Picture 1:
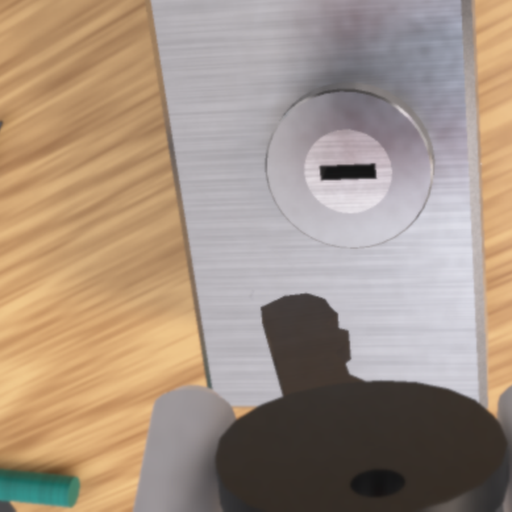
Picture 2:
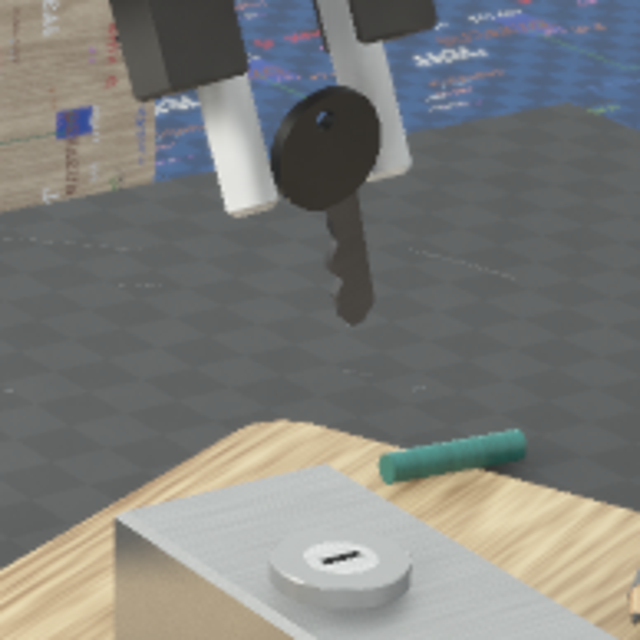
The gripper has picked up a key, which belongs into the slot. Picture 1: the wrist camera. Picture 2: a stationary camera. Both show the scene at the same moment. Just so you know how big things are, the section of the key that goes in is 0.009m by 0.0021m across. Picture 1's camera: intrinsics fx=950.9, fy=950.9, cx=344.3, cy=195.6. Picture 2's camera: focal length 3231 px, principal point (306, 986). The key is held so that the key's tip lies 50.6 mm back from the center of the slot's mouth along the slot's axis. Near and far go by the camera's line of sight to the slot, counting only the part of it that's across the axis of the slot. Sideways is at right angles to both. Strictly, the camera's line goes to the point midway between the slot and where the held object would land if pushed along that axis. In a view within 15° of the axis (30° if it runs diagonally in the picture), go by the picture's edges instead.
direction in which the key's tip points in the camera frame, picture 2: [0.14, 0.64, 0.75]
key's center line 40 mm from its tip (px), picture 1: (361, 458)
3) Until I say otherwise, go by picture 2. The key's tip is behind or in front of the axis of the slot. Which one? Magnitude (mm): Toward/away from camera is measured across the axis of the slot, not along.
in front, 2 mm
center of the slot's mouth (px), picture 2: (341, 557)
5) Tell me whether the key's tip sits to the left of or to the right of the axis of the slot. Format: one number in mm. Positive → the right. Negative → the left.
0
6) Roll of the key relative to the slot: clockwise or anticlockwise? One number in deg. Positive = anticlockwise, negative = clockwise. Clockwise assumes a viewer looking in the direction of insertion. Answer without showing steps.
-1
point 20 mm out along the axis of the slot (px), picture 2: (345, 465)
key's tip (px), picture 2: (355, 321)
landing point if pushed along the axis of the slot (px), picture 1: (351, 163)
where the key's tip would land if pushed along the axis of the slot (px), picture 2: (342, 561)
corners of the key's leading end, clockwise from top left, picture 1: (284, 295), (306, 292), (308, 309), (286, 312)
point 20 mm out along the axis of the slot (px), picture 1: (330, 216)
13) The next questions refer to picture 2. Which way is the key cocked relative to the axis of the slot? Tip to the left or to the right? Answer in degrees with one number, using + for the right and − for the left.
10
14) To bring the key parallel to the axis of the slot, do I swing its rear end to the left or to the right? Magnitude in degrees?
right, 10 degrees
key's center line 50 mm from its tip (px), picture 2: (318, 102)
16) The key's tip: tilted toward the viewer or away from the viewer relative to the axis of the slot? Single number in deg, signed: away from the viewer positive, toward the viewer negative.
18
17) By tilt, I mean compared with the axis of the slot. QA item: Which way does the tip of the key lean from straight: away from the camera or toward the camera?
The tip leans 18° away from the camera.
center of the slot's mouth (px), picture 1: (347, 172)
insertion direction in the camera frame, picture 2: [-0.04, 0.85, 0.53]
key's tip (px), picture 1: (296, 302)
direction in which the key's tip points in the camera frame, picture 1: [-0.18, -0.20, 0.96]
